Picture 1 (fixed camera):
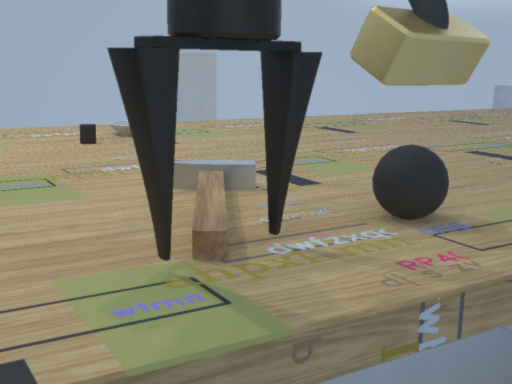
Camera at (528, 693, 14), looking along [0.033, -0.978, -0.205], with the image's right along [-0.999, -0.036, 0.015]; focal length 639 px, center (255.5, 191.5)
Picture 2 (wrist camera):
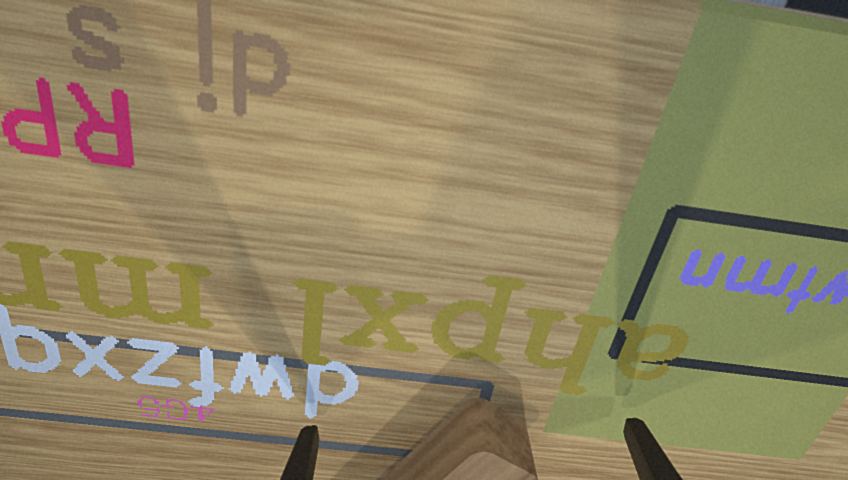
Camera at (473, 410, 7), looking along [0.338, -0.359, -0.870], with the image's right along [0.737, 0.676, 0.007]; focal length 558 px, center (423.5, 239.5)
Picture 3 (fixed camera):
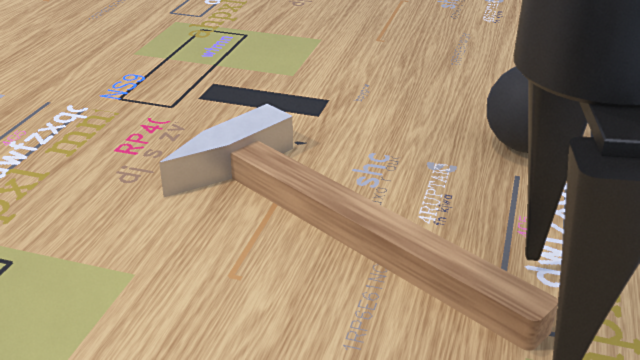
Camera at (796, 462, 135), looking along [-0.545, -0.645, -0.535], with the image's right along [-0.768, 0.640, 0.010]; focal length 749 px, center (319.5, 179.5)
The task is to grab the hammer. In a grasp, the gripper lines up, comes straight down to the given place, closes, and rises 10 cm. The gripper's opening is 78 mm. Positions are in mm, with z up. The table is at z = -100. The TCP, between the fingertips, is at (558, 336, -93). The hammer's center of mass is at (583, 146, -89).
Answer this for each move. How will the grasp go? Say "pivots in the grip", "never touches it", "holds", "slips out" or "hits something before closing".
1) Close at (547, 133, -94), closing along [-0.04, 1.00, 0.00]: holds
